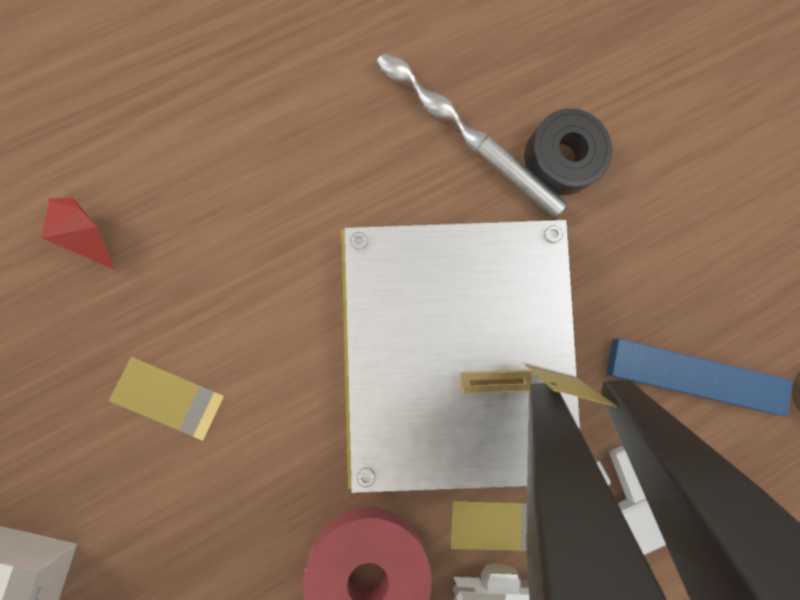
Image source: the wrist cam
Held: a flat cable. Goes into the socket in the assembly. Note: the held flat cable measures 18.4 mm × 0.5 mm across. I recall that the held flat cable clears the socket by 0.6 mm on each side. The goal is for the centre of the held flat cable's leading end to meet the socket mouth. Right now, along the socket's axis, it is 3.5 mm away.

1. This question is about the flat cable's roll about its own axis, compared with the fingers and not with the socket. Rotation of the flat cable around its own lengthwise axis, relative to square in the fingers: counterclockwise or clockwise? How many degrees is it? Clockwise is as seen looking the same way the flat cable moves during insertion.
clockwise, 17°

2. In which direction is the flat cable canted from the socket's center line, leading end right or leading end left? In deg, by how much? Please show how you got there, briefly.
Leading end at (547, 368)
30 mm back along its center line: (574, 390)
If it were straight, that would be at (576, 373)
The difference has a component of 2.0 px left
At about 3.36 px/mm, that's 2.0 / 3.36 = 0.6 mm
Its tail end leans asin(0.6 / 30) = 1° that way, so its leading end points right
Answer: right, 1°

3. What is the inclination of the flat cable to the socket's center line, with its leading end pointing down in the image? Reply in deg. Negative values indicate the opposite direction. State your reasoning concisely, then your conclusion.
Leading end at (547, 368)
30 mm back along its center line: (574, 390)
If it were straight, that would be at (576, 373)
The difference has a component of 16.9 px down in the image
At about 3.4 px/mm, that's 16.9 / 3.4 = 5.0 mm
Its tail end leans asin(5.0 / 30) = 10° that way, so its leading end points up in the image
Answer: -10

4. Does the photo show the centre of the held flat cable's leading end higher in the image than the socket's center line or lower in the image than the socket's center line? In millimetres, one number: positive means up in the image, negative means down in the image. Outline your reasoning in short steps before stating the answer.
Leading end at (547, 368), socket at (497, 381)
Gap along the axis ≈ 3.5 mm
Pushed straight in, it lands at (544, 368)
Its miss has a component of 14.0 px up in the image
Scale that way ≈ 2.77 px/mm
Offset = 14.0 / 2.77 = 5.1 mm
Answer: 5.1

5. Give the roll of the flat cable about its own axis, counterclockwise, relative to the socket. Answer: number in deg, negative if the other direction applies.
-17

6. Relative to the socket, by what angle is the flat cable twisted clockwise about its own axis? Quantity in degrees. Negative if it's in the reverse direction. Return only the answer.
17

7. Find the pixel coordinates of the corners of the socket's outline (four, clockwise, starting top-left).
(470, 380), (524, 378), (524, 383), (470, 385)

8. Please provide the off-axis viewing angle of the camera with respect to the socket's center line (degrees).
12°

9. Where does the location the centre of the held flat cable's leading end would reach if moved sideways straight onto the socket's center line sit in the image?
(499, 382)
